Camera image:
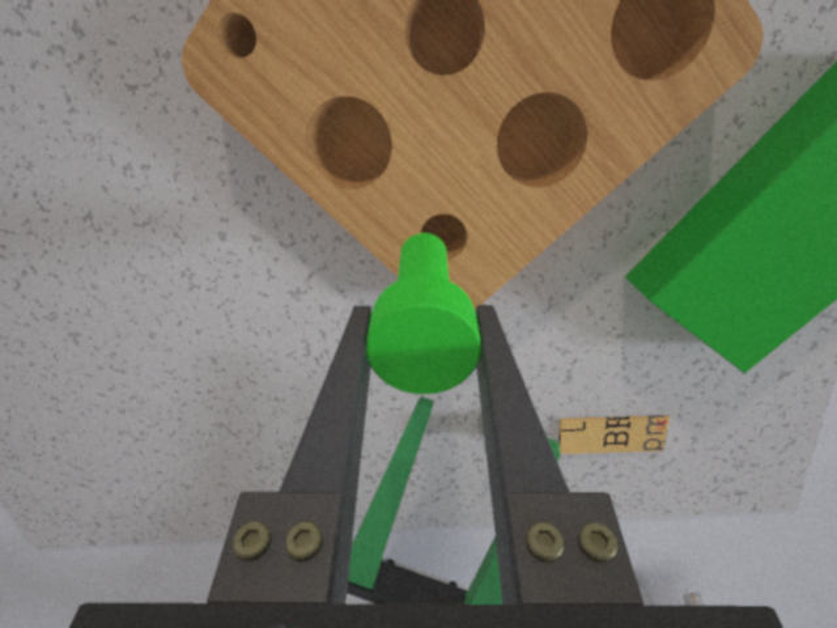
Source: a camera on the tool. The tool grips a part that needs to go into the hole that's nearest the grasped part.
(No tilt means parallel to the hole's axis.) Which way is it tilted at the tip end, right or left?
left
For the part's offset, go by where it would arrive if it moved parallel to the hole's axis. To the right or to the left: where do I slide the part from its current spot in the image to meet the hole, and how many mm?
To the right, 6.6 mm
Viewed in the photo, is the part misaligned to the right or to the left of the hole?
Left
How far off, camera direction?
1.3 mm too far from the camera.
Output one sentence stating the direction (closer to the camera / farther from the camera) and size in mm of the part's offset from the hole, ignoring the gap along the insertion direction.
The part is 1.3 mm farther from the camera.
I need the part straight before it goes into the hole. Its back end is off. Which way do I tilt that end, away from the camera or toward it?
Toward the camera.
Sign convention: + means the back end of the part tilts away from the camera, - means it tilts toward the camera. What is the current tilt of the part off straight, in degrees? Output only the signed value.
+8
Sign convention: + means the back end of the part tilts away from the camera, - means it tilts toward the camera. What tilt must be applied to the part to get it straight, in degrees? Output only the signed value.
-8
